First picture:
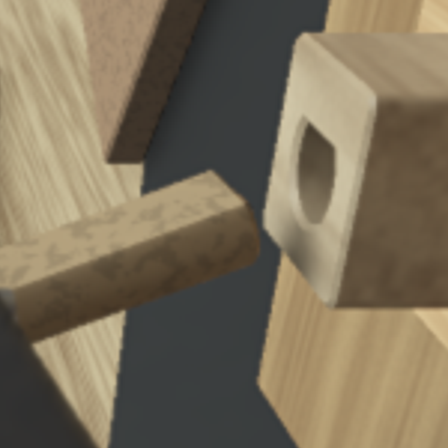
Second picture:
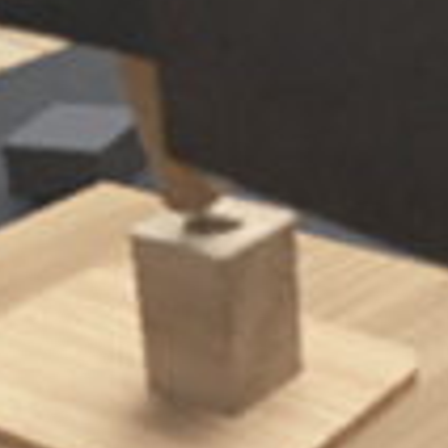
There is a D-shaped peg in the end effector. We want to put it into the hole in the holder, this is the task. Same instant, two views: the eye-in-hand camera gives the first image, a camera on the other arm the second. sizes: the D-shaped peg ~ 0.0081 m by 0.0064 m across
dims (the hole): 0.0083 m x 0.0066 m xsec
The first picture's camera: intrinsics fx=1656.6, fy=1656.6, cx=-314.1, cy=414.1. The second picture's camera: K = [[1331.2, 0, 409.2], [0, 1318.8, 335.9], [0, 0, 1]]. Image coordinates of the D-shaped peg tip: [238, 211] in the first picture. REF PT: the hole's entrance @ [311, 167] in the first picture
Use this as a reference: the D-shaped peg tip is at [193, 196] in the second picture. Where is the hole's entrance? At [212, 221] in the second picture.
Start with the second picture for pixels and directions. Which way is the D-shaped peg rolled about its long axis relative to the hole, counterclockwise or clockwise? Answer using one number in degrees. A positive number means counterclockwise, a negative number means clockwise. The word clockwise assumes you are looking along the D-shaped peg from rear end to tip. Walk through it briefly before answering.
Across its tip, its midline runs from [178, 211] to [208, 181]
Matched to the hole, that would run from [178, 211] to [208, 180]
So it's rolled about 1° clockwise
Final answer: -1
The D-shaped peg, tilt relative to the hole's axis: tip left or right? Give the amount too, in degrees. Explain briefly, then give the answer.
Tip at [193, 196]
10 mm back along its center line: [174, 136]
If it were straight, that would be at [187, 121]
The difference has a component of 13.2 px left
At about 8.23 px/mm, that's 13.2 / 8.23 = 1.6 mm
Its rear end leans asin(1.6 / 10) = 9° that way, so its tip points right
Final answer: 9° right
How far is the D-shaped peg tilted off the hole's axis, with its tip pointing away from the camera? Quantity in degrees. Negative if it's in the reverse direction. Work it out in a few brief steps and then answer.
If it were straight, the D-shaped peg would be seen about 68° from end-on
It's seen about 50° from end-on
Its rear end leans 68 - 50 = 18° closer to the camera, so its tip points farther from the camera
Final answer: +18
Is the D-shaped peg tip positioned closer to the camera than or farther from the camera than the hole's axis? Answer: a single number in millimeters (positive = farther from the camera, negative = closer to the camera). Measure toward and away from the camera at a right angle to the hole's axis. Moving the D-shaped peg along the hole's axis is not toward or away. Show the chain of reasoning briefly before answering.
The second picture: tip at [193, 196], hole at [212, 221]
The first picture: tip at [238, 211], hole at [311, 167]
Let g be the gap along the axis, d the offset away from the second picture's camera, and s the offset to the right in the second picture
s ≈ -2.1 mm
In the second picture it looks 3.4 mm out along the axis: 0.92 g + 0.39 d = 3.4
In the first picture it looks 3.2 mm across the axis (down is positive): -0.93 d - 0.36 s = 3.2
Solving: g = 4.8 mm, d = -2.6 mm
Final answer: -2.6
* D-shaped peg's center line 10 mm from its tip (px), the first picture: [110, 258]
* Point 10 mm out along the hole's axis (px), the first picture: [175, 167]
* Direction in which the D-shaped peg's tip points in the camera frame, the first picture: [0.94, -0.34, -0.09]
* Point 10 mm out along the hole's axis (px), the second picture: [206, 150]
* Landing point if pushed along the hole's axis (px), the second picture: [197, 230]
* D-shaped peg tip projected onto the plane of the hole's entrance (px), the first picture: [304, 211]
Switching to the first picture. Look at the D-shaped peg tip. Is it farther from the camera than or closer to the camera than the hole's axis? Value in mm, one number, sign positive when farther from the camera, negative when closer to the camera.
+1.1
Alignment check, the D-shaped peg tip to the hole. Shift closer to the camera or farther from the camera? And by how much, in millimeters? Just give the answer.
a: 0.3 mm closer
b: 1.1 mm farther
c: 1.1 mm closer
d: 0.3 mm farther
c
